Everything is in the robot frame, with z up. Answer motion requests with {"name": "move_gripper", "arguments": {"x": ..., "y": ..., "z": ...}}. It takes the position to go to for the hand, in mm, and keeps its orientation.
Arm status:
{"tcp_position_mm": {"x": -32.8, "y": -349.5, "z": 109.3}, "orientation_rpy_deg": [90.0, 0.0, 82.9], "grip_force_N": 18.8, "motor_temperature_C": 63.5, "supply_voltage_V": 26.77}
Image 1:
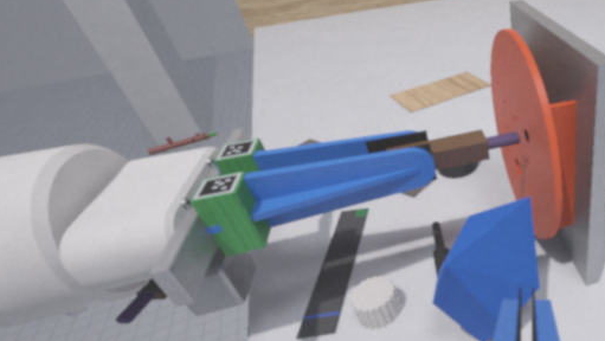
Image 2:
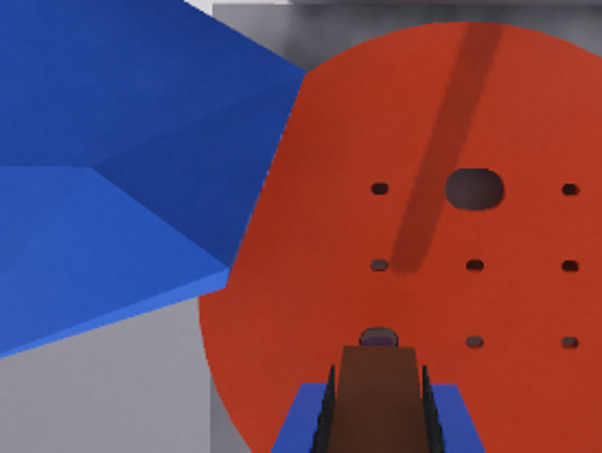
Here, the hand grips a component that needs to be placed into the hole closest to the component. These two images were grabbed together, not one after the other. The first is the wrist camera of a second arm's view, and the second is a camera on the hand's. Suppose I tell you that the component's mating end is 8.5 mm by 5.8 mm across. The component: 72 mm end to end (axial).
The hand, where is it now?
{"x": -32.8, "y": -349.5, "z": 109.3}

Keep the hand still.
{"name": "move_gripper", "arguments": {"x": -32.8, "y": -349.5, "z": 109.3}}
